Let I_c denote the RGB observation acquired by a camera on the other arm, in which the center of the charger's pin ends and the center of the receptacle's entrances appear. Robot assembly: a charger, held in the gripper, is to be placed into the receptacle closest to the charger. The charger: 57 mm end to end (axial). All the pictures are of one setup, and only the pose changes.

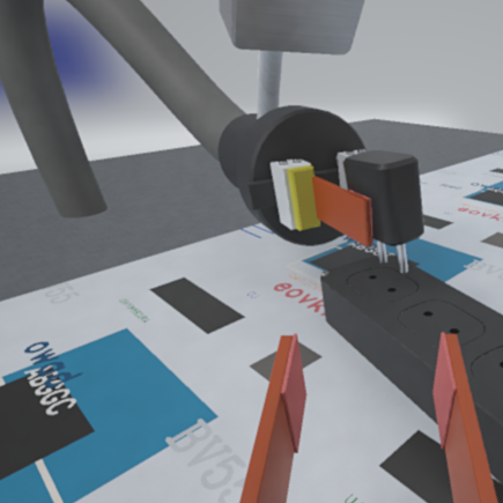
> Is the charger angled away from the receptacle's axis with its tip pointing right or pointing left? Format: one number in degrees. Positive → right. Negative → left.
5.9

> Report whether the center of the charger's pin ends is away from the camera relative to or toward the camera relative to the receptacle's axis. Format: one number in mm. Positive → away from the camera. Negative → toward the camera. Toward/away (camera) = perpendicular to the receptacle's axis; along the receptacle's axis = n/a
-2.0
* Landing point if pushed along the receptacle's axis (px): (393, 284)

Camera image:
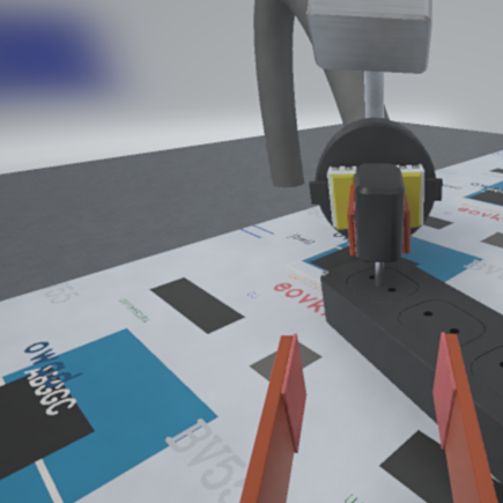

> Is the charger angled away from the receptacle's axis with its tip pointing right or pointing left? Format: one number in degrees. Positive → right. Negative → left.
-2.4

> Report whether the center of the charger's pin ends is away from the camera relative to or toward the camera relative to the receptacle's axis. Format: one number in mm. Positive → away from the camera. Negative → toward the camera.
4.9
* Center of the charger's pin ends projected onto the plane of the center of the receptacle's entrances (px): (379, 279)

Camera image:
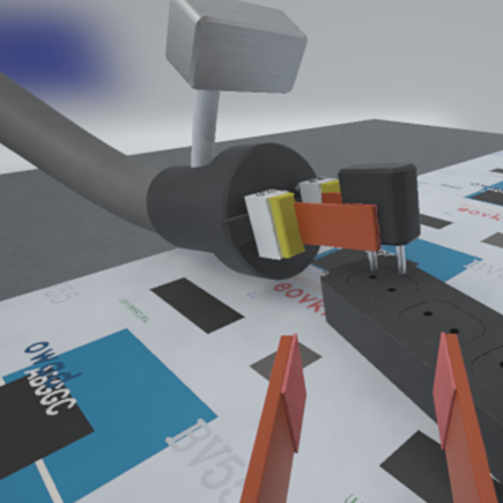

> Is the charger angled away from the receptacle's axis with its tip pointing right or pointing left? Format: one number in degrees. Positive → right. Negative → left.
4.2

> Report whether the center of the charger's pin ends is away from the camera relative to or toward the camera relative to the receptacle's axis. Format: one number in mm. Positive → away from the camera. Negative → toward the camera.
6.1
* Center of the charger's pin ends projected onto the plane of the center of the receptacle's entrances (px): (388, 278)

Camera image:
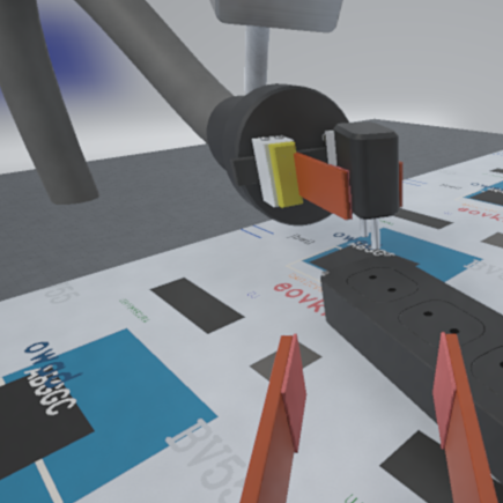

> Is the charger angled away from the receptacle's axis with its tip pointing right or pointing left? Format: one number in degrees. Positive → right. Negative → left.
-0.3

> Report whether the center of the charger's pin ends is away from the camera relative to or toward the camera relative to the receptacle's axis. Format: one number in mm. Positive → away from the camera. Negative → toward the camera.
6.9
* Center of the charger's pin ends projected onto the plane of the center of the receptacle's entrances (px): (372, 278)

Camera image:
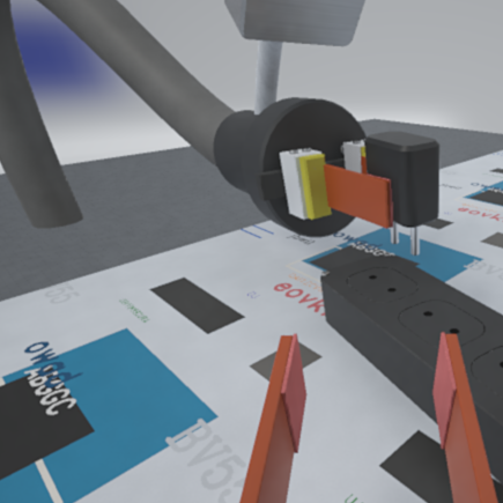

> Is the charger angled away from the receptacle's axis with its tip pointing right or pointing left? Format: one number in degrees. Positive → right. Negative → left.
1.8

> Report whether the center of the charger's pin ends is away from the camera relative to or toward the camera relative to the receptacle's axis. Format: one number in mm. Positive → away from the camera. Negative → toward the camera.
8.2
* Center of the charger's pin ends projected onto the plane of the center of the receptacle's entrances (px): (404, 276)

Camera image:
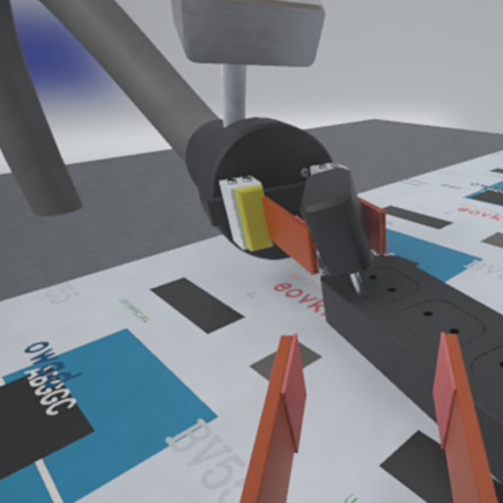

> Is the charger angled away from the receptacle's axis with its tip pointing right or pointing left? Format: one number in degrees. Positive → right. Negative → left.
13.2

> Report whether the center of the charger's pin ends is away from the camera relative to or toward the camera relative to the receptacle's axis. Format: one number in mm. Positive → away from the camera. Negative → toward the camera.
-5.9
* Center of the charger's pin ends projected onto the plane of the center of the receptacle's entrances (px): (361, 289)

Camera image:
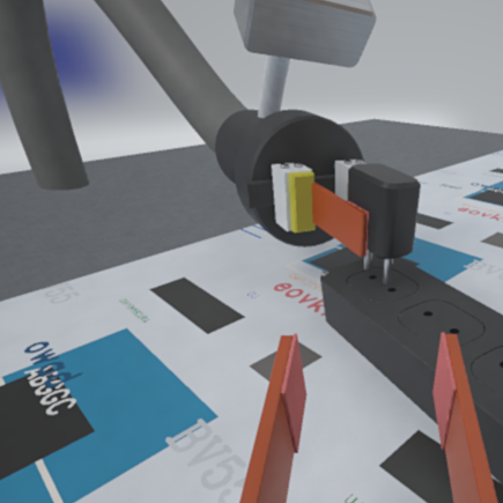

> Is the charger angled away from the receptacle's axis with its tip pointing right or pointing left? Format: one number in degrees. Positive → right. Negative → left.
-5.9

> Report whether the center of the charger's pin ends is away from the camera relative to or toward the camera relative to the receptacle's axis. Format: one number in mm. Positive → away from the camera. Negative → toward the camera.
4.7
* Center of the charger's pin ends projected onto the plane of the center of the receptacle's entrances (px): (377, 279)

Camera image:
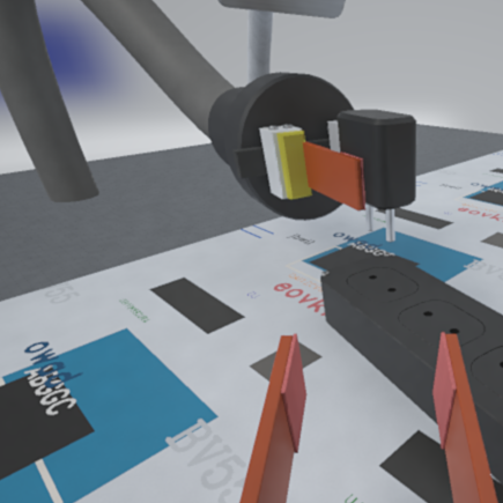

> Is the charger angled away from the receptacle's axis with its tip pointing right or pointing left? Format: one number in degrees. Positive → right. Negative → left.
0.0

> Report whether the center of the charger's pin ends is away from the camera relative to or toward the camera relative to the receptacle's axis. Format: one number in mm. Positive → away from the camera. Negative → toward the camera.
0.0
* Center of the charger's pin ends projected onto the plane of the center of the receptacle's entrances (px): (382, 283)
